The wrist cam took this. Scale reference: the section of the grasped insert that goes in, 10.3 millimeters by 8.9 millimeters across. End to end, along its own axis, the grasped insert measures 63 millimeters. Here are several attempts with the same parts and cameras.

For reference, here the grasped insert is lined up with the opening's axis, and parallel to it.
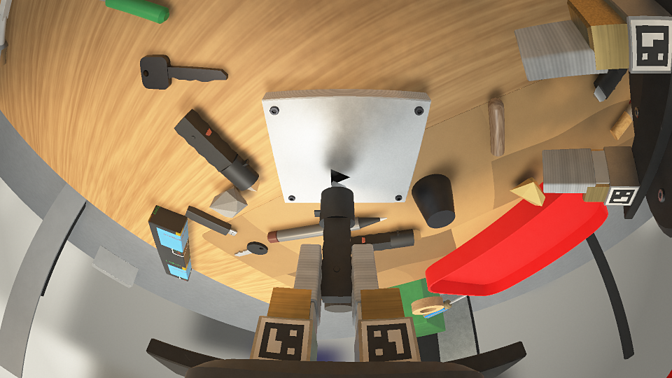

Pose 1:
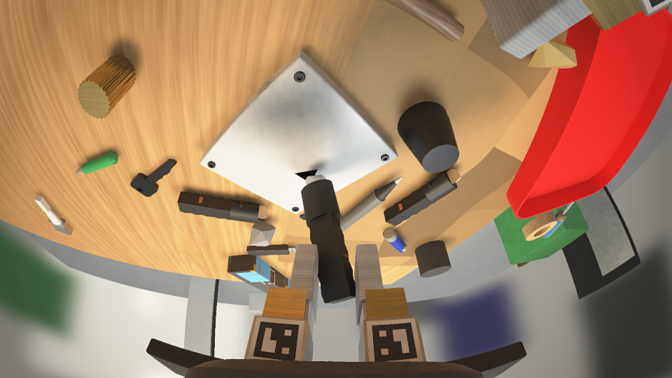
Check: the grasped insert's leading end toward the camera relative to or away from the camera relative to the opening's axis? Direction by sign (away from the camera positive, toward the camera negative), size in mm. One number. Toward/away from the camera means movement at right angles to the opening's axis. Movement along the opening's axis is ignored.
-2

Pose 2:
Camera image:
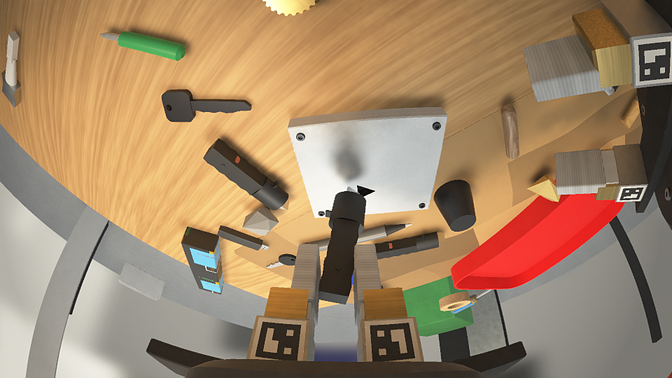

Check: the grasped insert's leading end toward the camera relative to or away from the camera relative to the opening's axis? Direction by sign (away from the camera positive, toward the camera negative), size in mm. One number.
-8

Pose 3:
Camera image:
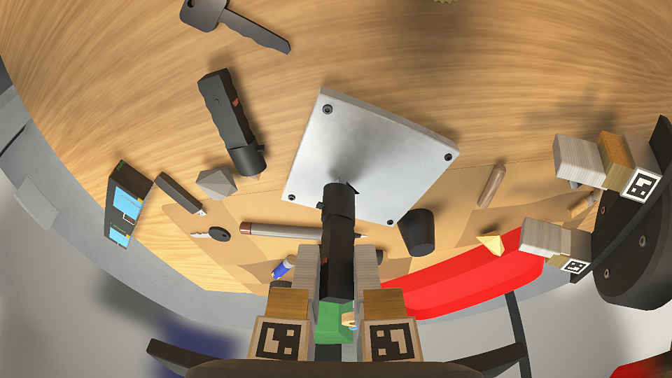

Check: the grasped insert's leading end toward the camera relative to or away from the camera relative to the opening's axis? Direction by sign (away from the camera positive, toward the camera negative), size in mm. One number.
-8

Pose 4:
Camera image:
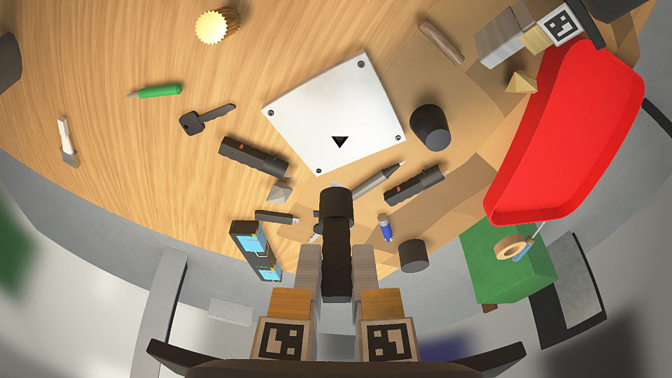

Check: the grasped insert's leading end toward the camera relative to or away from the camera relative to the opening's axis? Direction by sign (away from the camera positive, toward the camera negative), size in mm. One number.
-5
